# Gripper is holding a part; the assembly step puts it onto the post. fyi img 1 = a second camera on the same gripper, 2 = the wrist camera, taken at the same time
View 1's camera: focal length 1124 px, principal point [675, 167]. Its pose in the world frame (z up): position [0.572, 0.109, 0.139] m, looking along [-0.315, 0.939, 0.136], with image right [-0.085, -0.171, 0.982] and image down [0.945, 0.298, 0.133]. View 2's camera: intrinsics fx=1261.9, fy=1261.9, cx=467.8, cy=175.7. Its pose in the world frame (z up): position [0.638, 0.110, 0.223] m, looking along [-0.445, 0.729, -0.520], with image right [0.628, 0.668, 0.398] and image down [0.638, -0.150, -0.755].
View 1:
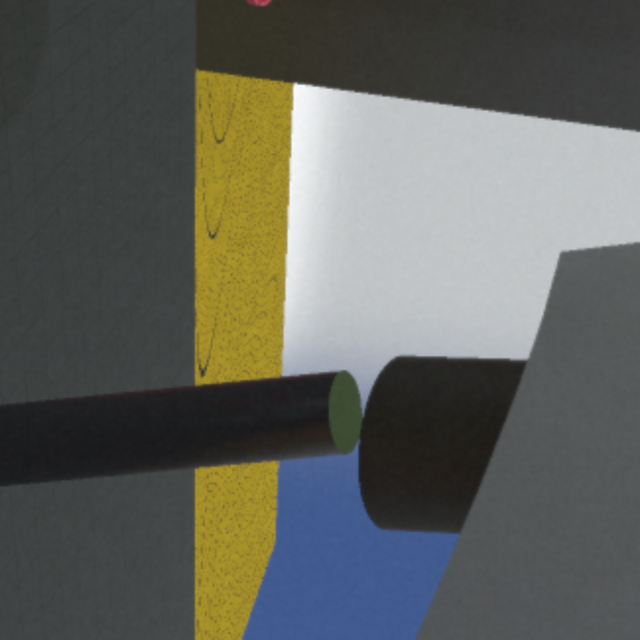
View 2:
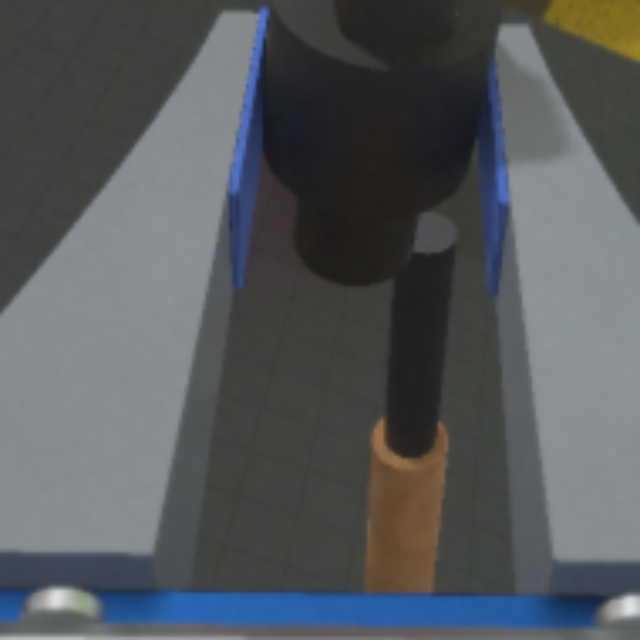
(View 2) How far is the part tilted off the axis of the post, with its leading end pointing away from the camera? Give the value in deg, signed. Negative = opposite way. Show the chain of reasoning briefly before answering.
Leading end at [353, 241]
30 mm back along its center line: [379, 53]
If it were straight, that would be at [359, 33]
The difference has a component of 16.7 px toward the camera
At about 5.25 px/mm, that's 16.7 / 5.25 = 3.2 mm
Its back end leans asin(3.2 / 30) = 6° that way, so its leading end points away from the camera
Answer: 6

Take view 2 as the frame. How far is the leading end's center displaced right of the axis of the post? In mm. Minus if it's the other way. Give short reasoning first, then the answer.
Leading end at [353, 241], post at [426, 232]
Gap along the axis ≈ 11.3 mm
Pushed straight on, it lands at [351, 307]
Its miss has a component of 70.2 px left
Scale that way ≈ 7.58 px/mm
Offset = 70.2 / 7.58 = 9.3 mm
Answer: -9.3

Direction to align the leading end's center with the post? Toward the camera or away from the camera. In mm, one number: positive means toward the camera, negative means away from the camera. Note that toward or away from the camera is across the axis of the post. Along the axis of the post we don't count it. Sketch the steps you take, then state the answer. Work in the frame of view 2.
View 2: leading end at [353, 241], post at [426, 232]
View 1: leading end at [392, 441], post at [345, 411]
Let g be the gap along the axis, d the offset away from view 2's camera, and s the offset to the right in view 2
s ≈ -9.3 mm
In view 2 it looks -1.8 mm out along the axis: 0.74 g + 0.67 d + 0.02 s = -1.8
In view 1 it looks 2.8 mm across the axis (down is positive): -0.66 d + 0.76 s = 2.8
Solving: g = 11.4 mm, d = -15.0 mm
Answer: -15.0

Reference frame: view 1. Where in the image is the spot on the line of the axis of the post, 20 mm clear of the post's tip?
[536, 393]

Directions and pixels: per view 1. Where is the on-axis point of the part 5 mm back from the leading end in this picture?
[448, 443]

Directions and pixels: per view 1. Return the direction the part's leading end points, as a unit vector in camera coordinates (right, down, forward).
[-0.99, -0.01, 0.15]

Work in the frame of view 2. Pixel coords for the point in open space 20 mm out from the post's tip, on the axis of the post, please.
[435, 115]

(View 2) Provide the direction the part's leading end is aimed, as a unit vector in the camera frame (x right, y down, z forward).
[-0.15, 0.69, 0.70]

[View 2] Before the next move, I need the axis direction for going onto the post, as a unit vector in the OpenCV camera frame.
[-0.08, 0.77, 0.63]

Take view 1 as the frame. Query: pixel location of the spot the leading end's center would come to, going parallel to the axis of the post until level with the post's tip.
[267, 452]

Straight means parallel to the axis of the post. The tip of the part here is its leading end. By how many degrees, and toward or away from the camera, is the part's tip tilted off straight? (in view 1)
2 degrees, away from the camera.
